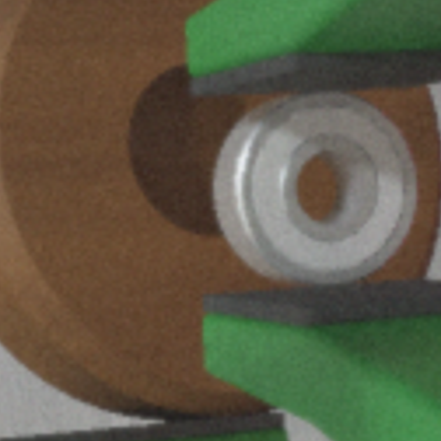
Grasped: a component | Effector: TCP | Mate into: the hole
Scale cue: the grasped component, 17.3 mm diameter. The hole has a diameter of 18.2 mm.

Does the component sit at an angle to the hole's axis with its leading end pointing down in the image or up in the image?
up

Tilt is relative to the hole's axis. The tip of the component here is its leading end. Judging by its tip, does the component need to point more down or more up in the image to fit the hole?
down
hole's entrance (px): (210, 148)
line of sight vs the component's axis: 23 degrees
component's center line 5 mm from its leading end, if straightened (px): (331, 180)
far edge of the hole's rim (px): (281, 121)
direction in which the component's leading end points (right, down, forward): [-0.30, 0.02, 0.95]
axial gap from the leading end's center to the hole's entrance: 17 mm

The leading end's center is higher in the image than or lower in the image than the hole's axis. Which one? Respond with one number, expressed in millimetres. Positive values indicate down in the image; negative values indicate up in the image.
7

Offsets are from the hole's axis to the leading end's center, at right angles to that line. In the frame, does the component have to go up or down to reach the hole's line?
It has to go up in the frame.

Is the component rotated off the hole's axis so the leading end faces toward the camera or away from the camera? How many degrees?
away, 9 degrees

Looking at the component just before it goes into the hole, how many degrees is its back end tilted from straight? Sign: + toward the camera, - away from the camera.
+9°
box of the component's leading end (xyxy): [214, 95, 389, 284]
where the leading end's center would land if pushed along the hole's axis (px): (217, 218)
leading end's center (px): (303, 189)
